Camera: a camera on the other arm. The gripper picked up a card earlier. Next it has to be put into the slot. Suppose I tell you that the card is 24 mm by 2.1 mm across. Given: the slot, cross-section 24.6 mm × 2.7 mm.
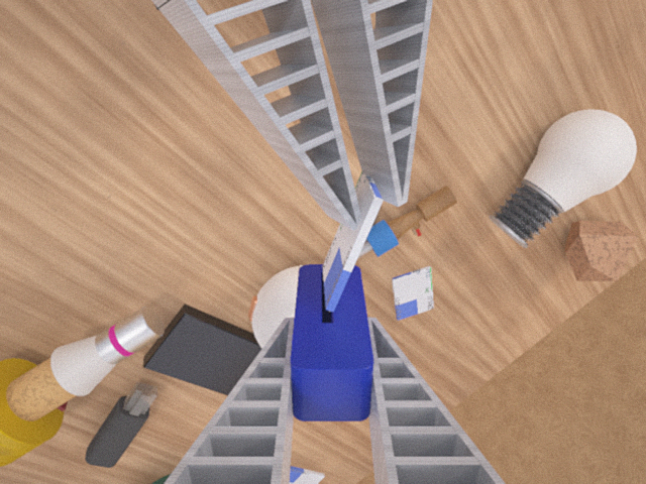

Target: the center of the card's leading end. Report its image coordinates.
(327, 287)
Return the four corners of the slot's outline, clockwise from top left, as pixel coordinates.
(322, 271), (331, 271), (332, 322), (321, 322)
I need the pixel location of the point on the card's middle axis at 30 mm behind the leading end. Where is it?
(369, 189)
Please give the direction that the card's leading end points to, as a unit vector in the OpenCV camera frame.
[-0.35, 0.86, 0.37]
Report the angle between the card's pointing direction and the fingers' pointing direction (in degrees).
37 degrees
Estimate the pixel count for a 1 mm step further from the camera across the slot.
2.0
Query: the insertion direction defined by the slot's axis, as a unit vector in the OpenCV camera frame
[0.00, 0.89, 0.46]
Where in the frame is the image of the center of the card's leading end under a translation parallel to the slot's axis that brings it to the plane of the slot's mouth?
(327, 290)
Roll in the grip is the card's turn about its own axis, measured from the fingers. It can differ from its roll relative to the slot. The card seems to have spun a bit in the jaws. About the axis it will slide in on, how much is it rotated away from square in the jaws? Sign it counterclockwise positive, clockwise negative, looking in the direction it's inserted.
-31°
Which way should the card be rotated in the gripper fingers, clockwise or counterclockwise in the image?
Counterclockwise
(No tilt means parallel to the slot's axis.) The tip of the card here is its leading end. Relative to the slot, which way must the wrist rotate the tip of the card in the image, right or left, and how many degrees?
Right, 20 degrees
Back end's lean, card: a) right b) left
a
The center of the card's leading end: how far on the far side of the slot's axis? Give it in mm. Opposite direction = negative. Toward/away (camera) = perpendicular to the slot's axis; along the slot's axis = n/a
+2.2
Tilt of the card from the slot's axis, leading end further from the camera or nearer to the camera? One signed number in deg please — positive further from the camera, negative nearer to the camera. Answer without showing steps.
-4
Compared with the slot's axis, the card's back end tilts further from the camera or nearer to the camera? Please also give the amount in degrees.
further, 4 degrees
